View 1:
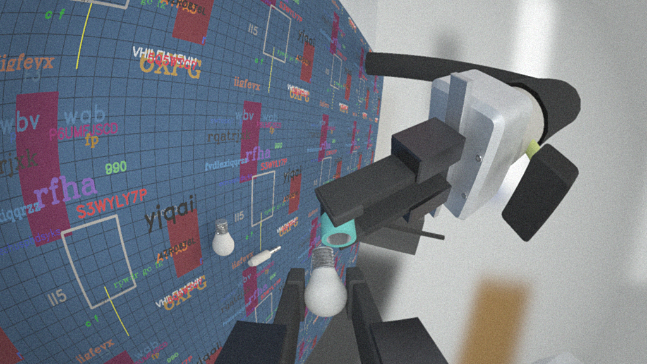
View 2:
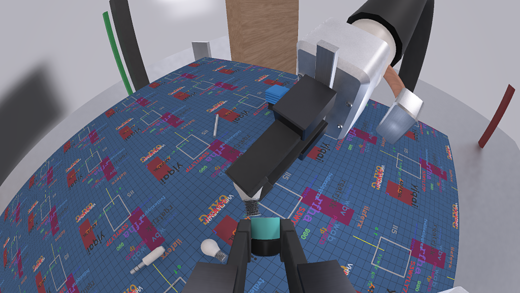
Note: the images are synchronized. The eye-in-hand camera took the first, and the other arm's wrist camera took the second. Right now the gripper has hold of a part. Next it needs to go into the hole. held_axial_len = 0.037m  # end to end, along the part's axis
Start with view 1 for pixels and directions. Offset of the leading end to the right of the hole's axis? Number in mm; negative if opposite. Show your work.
Leading end at (322, 250), hole at (338, 239)
Gap along the axis ≈ 0.8 mm
Pushed straight in, it lands at (322, 248)
Its miss has a component of 17.2 px to the left
Scale that way ≈ 1.89 px/mm
Offset = 17.2 / 1.89 = 9.1 mm
Answer: -9.1

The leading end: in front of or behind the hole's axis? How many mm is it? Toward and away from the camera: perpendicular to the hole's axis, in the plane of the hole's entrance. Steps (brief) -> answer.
View 1: leading end at (322, 250), hole at (338, 239)
View 2: leading end at (252, 216), hole at (265, 217)
Let g be the gap along the axis, d the offset away from view 1's camera, and s the offset to the right in view 1
s ≈ -9.1 mm
In view 1 it looks 5.2 mm out along the axis: 0.87 g + 0.49 d + 0.02 s = 5.2
In view 2 it looks -8.6 mm across the axis (right is positive): -1.0 d - 0.09 s = -8.6
Solving: g = 0.9 mm, d = 9.4 mm
Answer: Behind, 9.4 mm

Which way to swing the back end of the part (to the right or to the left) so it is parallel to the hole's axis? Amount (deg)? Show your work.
Leading end at (322, 250)
30 mm back along its center line: (326, 304)
If it were straight, that would be at (324, 303)
The difference has a component of 1.5 px to the right
At about 2.03 px/mm, that's 1.5 / 2.03 = 0.7 mm
Its back end leans asin(0.7 / 30) = 1° that way, so its leading end points to the left
Answer: Left, 1°

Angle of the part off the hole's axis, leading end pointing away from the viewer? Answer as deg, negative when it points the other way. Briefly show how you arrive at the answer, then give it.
If it were straight, the part would be seen about 63° from end-on
It's seen about 70° from end-on
Its back end leans 70 - 63 = 7° away from the viewer, so its leading end points toward the viewer
Answer: -7
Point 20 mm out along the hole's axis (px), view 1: (341, 275)
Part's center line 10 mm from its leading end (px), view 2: (251, 202)
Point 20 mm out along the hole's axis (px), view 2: (265, 187)
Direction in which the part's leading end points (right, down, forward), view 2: [0.12, 0.93, -0.35]
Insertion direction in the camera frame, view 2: [0.00, 0.93, -0.36]
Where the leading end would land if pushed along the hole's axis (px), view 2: (252, 217)
